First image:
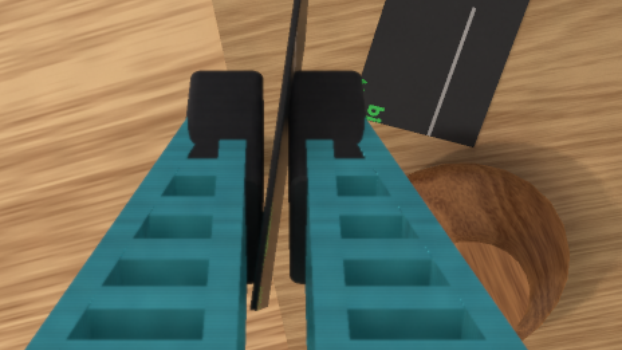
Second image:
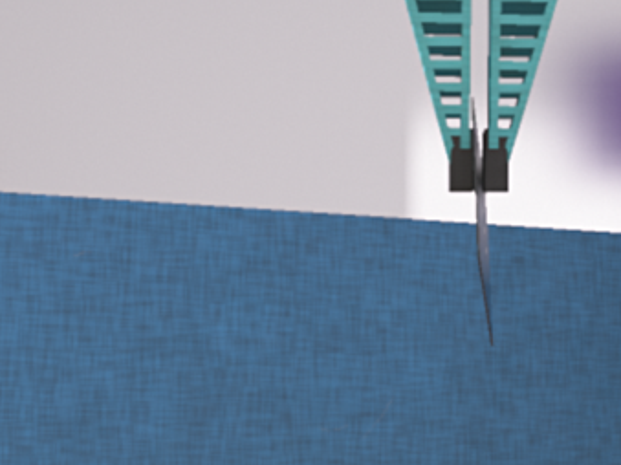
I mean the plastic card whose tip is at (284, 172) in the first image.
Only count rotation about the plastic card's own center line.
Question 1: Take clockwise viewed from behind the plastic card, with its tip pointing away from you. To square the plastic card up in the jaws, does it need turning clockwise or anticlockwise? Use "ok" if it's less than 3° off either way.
anticlockwise
